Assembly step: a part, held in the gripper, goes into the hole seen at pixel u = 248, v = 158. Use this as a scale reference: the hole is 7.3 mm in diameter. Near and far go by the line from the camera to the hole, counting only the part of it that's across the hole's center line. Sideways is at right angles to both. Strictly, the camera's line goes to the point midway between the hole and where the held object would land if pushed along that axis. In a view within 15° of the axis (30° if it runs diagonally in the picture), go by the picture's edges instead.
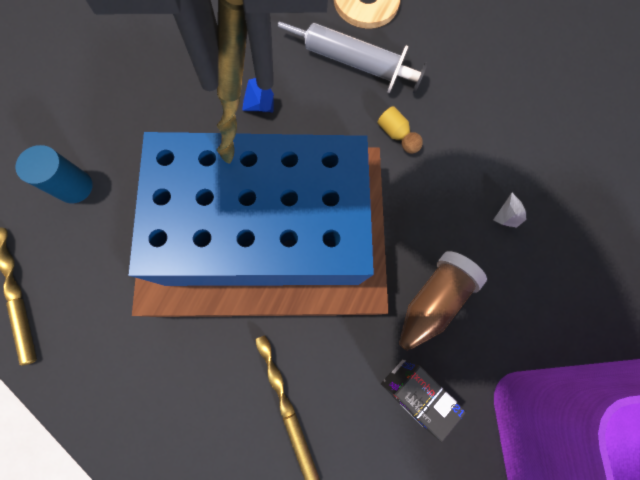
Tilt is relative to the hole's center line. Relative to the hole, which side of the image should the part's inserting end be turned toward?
Right
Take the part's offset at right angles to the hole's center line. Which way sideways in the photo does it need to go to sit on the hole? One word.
right
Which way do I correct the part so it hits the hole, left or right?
right
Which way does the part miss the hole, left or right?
left
